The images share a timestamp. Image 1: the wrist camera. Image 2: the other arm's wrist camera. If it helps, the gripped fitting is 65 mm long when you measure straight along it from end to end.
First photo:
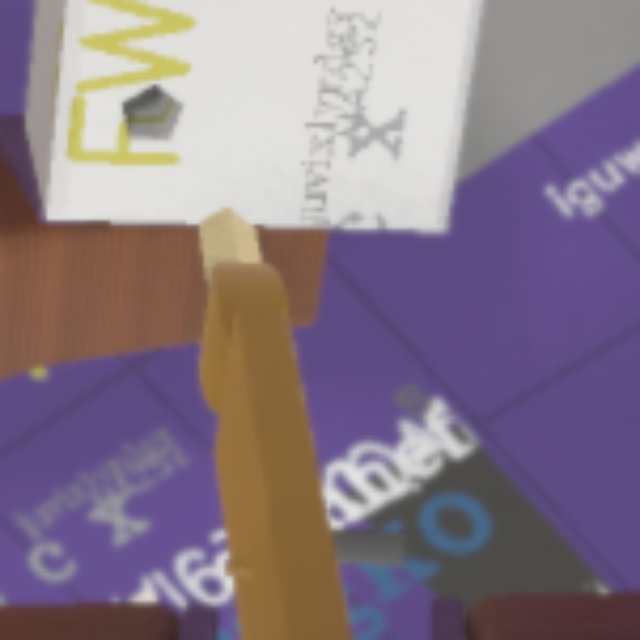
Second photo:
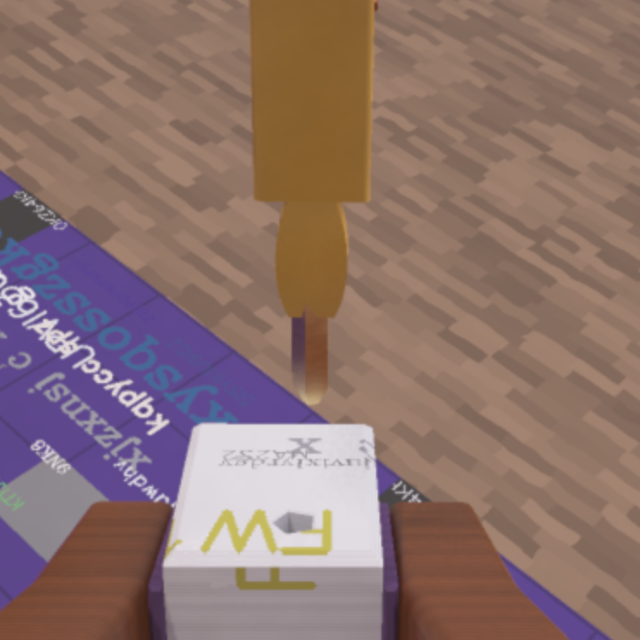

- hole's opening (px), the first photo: (152, 115)
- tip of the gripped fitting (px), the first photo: (222, 219)
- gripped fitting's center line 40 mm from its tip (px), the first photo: (283, 577)
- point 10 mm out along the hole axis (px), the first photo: (173, 182)
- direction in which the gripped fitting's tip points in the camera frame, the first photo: [-0.14, -0.43, 0.89]
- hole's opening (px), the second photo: (294, 521)
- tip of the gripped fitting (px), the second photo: (311, 400)
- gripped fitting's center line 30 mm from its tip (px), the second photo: (312, 93)
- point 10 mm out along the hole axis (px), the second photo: (293, 430)
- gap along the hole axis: 0.0116 m
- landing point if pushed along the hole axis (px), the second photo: (311, 504)
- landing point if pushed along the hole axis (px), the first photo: (195, 140)

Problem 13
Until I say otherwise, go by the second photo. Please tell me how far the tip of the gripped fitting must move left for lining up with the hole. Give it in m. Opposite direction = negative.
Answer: 0.0017

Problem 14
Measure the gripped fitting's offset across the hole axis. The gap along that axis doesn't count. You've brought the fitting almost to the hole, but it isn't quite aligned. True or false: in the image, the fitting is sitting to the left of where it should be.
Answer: False

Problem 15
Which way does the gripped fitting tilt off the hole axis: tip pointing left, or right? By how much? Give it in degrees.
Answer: 0 deg

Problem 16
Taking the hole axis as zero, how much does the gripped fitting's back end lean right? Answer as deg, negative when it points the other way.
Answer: 0

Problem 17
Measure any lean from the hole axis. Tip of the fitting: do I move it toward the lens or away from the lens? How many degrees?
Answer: Toward the lens, 4°

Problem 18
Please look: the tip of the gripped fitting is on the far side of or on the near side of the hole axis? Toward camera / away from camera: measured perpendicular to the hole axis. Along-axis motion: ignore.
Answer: far side

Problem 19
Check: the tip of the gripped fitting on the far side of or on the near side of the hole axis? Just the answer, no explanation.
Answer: far side
